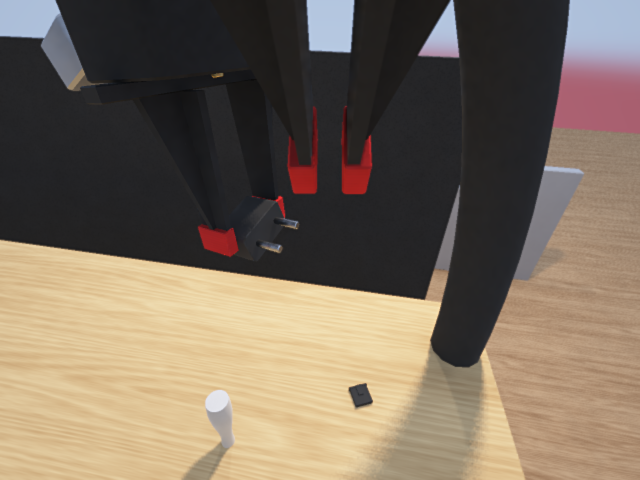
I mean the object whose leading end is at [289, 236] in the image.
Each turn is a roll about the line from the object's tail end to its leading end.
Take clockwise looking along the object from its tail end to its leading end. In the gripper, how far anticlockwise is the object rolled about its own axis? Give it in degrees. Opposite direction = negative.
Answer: -18
